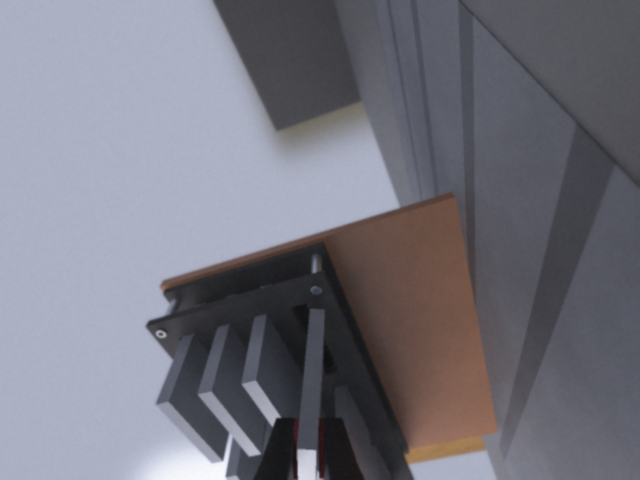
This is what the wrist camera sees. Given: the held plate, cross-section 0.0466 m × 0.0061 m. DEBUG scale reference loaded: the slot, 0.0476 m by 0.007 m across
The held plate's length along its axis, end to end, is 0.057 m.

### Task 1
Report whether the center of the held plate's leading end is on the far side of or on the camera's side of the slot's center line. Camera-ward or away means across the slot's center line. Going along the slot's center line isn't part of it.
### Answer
Camera's side

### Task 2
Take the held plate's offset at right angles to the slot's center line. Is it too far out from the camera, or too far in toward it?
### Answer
Too far in toward the camera, 3.2 mm.

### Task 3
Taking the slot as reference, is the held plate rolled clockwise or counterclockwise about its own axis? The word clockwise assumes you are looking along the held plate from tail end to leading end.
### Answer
Clockwise

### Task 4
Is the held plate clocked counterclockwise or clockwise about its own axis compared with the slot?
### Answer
Clockwise

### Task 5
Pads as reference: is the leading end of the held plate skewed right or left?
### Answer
Right

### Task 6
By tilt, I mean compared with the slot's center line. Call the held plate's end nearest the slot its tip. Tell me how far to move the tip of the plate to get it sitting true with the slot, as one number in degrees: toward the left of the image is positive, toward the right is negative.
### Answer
3°

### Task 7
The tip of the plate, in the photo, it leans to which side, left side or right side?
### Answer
right

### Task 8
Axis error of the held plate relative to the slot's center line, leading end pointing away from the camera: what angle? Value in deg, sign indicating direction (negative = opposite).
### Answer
-5

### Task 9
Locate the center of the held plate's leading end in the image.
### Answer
(316, 344)

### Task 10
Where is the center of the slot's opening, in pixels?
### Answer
(316, 341)

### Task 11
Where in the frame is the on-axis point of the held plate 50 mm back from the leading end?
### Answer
(308, 459)

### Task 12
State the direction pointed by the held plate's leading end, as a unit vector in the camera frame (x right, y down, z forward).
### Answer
[0.05, -0.60, 0.80]

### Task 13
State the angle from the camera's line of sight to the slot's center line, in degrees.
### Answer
47°

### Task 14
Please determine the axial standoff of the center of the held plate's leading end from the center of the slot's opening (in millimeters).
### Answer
4.4 mm

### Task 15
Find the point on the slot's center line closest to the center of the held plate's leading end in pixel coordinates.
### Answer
(316, 349)

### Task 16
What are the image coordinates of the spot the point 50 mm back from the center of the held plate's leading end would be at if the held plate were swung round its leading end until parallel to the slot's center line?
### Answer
(316, 454)

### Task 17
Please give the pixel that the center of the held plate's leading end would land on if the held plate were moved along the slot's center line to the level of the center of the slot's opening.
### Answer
(316, 337)
